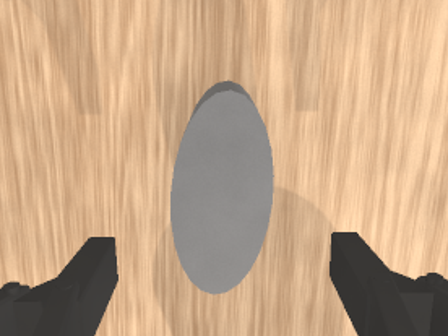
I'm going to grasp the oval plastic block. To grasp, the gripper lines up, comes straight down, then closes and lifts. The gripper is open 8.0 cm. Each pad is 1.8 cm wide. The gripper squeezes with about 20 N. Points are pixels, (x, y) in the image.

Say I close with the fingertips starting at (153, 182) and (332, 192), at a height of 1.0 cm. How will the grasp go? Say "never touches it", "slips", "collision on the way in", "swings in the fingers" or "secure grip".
secure grip
